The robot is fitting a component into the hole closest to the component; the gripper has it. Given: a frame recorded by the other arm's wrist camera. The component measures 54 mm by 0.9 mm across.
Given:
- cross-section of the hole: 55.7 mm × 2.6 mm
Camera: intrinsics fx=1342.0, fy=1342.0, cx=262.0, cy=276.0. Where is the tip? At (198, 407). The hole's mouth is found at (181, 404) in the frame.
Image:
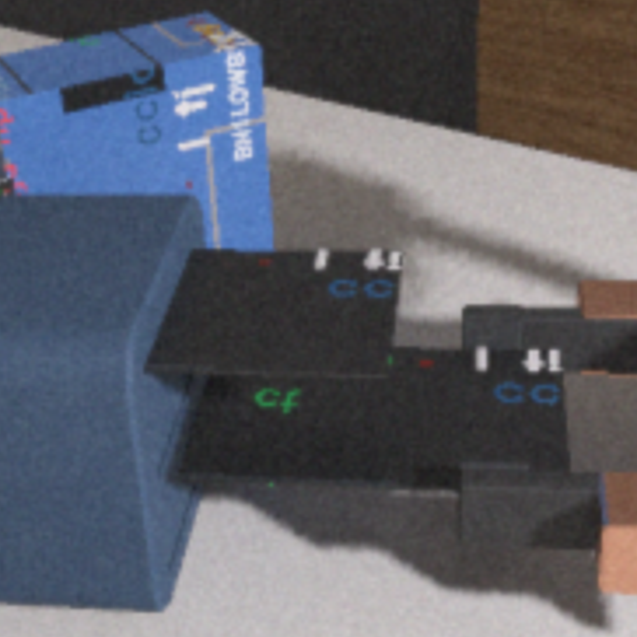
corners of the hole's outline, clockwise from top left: (202, 338), (203, 346), (157, 480), (156, 471)
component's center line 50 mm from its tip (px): (408, 413)
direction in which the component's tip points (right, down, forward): [-0.99, -0.01, 0.16]
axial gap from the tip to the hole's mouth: 3.8 mm
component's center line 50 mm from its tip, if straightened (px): (408, 413)
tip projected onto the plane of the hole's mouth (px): (183, 406)
